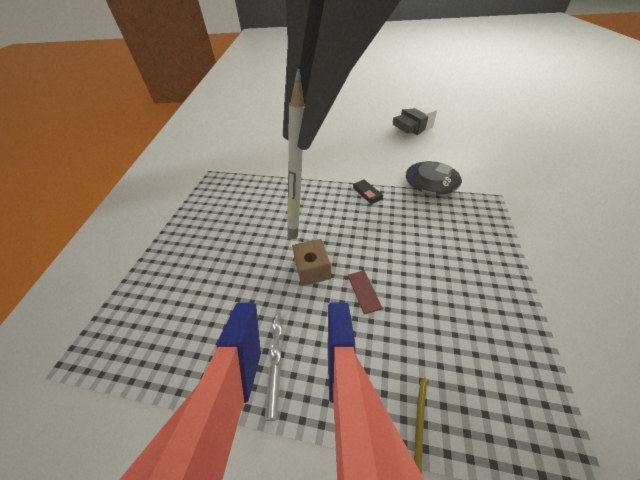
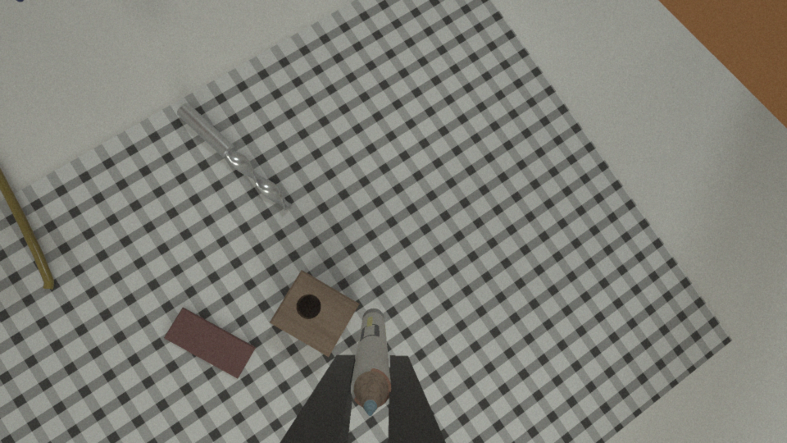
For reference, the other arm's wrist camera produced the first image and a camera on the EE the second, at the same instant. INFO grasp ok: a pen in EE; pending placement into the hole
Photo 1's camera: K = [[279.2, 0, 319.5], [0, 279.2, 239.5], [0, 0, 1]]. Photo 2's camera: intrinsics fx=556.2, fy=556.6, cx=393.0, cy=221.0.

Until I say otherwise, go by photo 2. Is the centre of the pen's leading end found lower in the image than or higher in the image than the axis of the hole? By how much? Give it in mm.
Lower, 6.1 mm
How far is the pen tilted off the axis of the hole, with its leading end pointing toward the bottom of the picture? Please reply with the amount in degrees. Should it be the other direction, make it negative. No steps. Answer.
-7
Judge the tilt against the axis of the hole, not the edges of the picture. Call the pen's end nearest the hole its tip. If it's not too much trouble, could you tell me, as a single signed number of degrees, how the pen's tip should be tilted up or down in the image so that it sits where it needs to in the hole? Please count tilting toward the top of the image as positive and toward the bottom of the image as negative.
-7°
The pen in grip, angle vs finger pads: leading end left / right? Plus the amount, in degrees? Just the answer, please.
Left, 2 deg
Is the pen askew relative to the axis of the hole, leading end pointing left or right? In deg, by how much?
Right, 4 deg
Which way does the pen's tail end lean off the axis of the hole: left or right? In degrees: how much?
Left, 4 deg
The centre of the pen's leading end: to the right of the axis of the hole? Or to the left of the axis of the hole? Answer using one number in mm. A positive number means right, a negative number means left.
31.8
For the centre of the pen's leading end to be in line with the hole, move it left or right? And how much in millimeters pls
Left, 31.8 mm
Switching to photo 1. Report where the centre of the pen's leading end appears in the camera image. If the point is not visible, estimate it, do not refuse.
(292, 236)
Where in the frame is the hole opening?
(310, 257)
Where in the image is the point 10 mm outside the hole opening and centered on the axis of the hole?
(309, 250)
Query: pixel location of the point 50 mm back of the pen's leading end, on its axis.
(294, 195)
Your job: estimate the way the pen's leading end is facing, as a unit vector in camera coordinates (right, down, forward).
[-0.09, 0.69, 0.72]
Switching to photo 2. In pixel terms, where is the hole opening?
(308, 306)
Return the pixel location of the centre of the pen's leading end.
(373, 318)
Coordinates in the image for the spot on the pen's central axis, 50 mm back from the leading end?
(372, 337)
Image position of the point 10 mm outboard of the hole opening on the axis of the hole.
(307, 306)
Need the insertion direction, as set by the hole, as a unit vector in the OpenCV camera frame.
[-0.11, 0.15, 0.98]
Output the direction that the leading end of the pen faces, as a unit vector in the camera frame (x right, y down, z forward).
[-0.03, 0.03, 1.00]
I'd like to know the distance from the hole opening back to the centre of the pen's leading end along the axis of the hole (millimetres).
0.7 mm
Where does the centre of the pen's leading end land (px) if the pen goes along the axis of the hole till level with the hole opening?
(373, 318)
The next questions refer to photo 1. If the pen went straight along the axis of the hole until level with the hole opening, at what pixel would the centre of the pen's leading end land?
(292, 236)
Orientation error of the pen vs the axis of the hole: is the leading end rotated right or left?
Left
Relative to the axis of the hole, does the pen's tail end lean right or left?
Right
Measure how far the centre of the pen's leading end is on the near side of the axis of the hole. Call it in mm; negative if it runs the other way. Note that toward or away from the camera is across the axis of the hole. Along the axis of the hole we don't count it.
-29.4
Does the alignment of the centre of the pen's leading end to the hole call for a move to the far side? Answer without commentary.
No
